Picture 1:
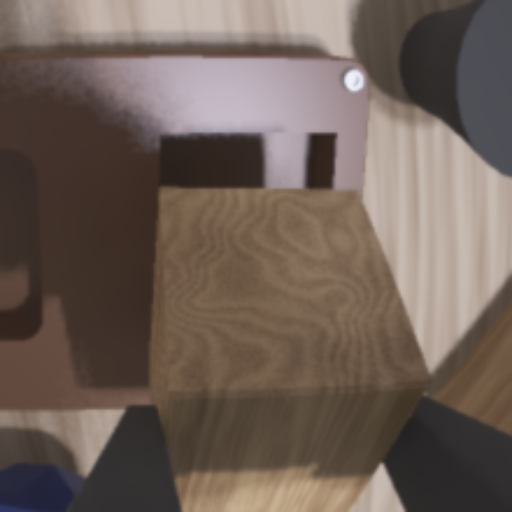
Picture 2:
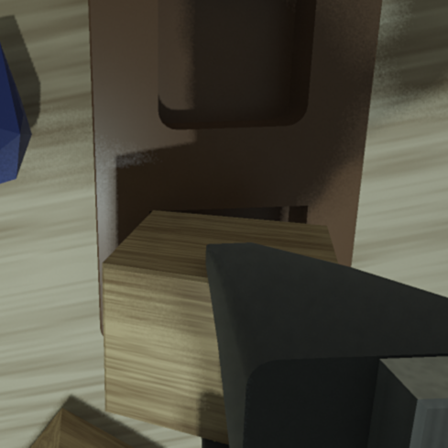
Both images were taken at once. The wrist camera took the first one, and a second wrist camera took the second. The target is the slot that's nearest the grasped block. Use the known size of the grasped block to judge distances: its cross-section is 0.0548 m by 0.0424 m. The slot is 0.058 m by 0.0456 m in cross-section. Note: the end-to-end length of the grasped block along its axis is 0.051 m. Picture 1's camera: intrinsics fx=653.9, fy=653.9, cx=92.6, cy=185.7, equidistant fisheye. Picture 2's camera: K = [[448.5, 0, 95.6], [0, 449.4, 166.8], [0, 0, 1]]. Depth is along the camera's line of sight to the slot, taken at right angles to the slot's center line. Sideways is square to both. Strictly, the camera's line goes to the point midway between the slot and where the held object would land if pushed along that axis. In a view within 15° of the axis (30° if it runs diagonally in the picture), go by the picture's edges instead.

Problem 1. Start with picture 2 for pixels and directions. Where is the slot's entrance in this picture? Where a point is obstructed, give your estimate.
[226, 265]
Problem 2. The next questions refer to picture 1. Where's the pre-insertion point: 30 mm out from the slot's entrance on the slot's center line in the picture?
[278, 291]
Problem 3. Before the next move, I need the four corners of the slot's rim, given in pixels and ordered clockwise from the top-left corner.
[159, 133], [337, 132], [317, 339], [155, 349]
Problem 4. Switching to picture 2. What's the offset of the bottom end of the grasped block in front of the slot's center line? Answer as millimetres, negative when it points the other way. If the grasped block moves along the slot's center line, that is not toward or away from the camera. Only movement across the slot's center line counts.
4.9
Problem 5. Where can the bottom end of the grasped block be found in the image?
[232, 276]
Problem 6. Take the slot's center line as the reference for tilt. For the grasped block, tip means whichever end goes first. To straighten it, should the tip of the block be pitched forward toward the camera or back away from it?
The tip should be pitched forward toward the camera.
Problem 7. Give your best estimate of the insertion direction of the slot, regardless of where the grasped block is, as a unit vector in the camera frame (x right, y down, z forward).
[-0.01, -0.25, 0.97]
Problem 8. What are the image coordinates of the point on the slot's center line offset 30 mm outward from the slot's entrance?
[254, 309]
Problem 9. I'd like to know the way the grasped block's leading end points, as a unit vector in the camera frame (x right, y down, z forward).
[0.38, -0.18, 0.91]
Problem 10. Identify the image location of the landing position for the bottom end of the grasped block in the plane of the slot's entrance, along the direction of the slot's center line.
[219, 256]
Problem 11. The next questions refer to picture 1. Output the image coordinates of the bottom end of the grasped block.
[244, 279]
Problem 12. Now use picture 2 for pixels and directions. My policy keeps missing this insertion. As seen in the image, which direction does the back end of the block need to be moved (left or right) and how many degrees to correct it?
Right, 17 degrees
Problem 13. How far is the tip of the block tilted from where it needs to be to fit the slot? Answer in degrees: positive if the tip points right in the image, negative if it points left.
+17°
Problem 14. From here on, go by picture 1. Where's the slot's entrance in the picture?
[246, 244]
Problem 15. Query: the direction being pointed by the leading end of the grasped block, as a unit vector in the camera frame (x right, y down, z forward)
[0.05, -0.60, 0.80]
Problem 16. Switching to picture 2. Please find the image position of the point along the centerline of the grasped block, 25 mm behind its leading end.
[223, 311]
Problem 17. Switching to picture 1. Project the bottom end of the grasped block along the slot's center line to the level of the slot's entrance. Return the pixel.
[230, 256]
